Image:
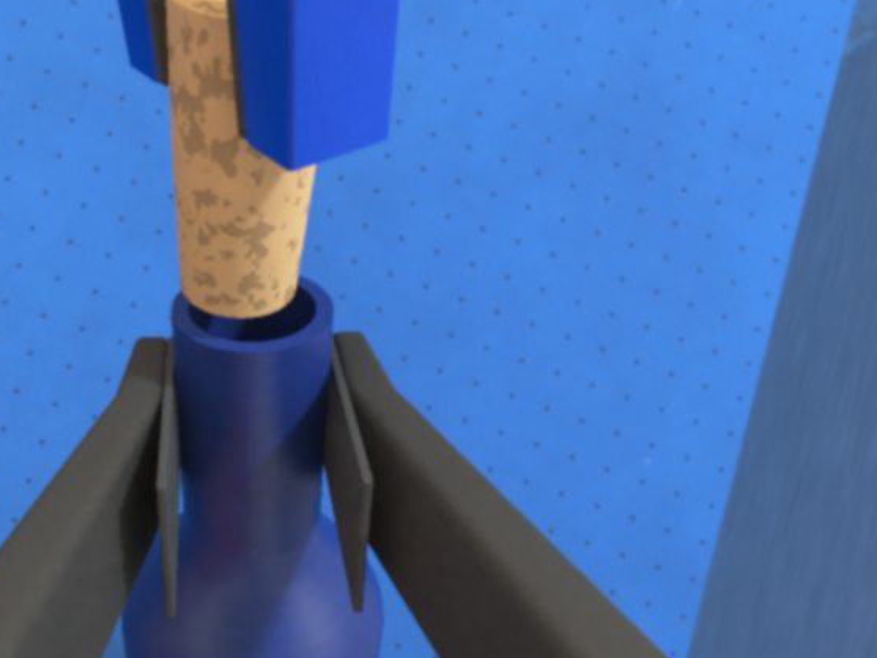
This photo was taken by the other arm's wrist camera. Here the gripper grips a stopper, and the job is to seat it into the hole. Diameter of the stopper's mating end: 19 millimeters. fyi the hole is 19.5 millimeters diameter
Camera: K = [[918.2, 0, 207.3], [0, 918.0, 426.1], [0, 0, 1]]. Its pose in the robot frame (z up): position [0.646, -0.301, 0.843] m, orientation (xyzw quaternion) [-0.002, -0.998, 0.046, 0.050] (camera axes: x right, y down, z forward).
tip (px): [237, 283]
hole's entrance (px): [252, 307]
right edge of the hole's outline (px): [316, 306]
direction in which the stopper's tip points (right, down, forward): [-0.02, 0.73, 0.69]
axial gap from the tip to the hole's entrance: 5 mm
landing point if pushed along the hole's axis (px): [238, 311]
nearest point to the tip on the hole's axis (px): [252, 278]
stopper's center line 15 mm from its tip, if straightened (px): [237, 186]
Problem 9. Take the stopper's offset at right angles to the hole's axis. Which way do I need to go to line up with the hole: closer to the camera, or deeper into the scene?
Deeper into the scene.
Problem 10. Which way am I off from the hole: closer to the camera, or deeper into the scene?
Closer to the camera.
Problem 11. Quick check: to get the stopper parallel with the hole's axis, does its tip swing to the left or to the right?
right
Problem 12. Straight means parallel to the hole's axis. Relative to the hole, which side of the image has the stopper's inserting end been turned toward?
Left
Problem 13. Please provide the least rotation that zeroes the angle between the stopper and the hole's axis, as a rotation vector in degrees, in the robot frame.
[5, 2, 1]
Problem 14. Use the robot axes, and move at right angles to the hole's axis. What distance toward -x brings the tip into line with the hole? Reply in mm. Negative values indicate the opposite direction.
2
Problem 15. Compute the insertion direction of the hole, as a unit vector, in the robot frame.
[-0.09, 0.72, -0.68]
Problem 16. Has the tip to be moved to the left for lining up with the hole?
no
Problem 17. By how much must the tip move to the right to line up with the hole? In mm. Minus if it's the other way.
2
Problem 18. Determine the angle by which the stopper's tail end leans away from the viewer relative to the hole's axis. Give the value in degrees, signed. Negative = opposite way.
-5
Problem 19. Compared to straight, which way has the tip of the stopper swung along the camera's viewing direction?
Away from the camera
